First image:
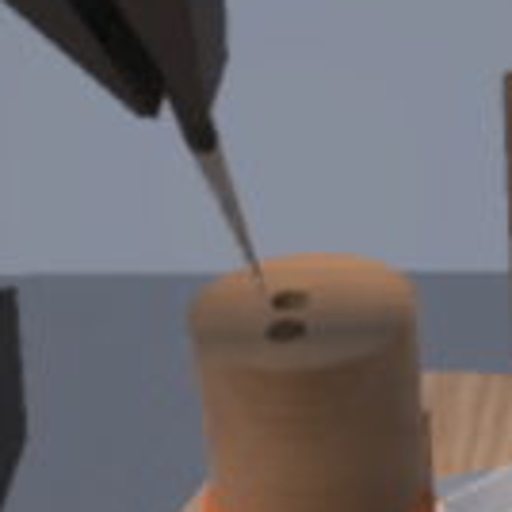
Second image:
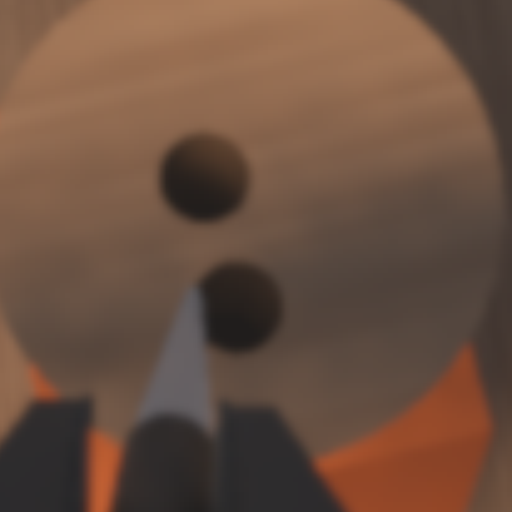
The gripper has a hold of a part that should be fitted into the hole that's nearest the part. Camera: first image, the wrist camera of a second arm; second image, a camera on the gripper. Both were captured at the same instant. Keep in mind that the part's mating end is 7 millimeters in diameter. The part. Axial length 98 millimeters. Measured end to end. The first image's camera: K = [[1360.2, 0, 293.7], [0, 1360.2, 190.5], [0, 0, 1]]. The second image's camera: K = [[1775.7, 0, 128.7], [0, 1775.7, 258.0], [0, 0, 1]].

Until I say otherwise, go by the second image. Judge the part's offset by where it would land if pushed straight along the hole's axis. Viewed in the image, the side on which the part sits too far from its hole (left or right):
Left

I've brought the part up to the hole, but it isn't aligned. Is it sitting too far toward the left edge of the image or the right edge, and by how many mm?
The left edge, 5.0 mm

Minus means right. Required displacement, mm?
-5.0 mm

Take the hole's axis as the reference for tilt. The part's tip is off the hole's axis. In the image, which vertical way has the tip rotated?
Up

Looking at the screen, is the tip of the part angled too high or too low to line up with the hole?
Too high

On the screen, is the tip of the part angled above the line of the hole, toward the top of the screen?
Yes

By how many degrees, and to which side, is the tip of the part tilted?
2.5° to the right

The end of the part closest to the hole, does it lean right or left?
It leans right.
